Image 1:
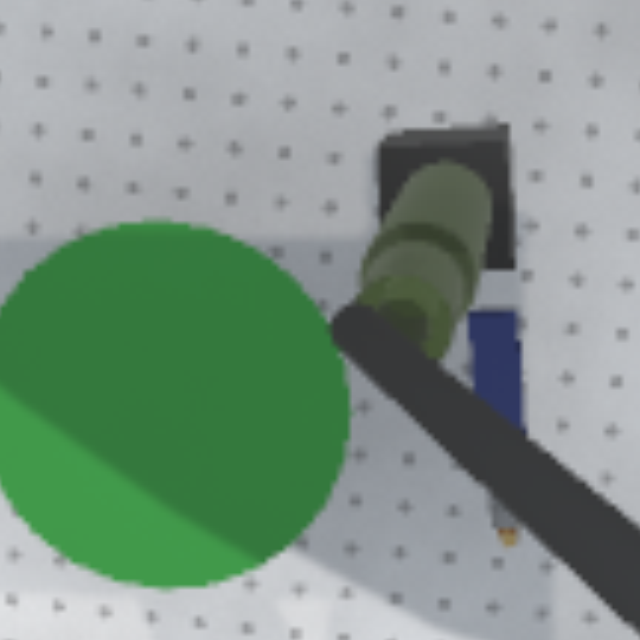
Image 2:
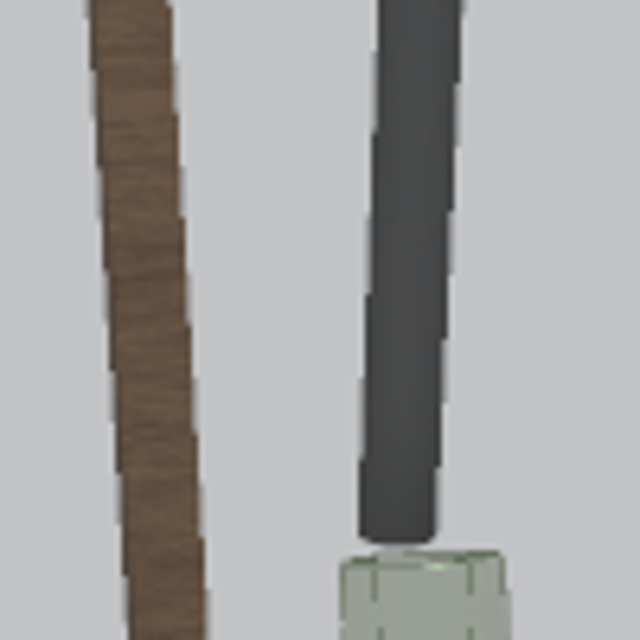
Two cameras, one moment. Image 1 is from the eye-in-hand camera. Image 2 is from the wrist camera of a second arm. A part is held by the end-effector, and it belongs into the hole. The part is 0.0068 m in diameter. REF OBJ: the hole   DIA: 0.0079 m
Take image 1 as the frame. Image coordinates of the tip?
x=355, y=328
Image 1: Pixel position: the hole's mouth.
x=400, y=327
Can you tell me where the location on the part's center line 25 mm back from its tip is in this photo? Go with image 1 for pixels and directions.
x=399, y=368
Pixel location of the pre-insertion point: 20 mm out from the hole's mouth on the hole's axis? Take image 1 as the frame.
x=389, y=356
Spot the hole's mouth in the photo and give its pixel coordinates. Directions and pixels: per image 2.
x=421, y=557
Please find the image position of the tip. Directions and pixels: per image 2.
x=396, y=533
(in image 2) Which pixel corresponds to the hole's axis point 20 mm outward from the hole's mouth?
x=408, y=319
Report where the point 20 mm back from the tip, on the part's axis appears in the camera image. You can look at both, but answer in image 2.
x=406, y=309
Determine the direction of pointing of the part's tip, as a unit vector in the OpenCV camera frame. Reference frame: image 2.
[0.03, 0.92, 0.39]
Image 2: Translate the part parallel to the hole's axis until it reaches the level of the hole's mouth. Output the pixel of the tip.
x=397, y=553
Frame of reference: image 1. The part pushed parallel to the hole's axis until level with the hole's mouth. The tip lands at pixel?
x=356, y=326
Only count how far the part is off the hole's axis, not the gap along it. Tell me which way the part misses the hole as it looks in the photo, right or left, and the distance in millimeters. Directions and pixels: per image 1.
Left, 6 millimeters
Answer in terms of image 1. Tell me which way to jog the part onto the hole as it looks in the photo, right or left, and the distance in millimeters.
Right, 6 millimeters
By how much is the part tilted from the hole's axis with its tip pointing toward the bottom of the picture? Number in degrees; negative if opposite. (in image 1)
-0.9
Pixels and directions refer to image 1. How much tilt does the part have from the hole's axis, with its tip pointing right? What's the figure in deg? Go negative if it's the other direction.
-17.2
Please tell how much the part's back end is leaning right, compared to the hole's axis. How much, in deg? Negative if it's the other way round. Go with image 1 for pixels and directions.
+17.2
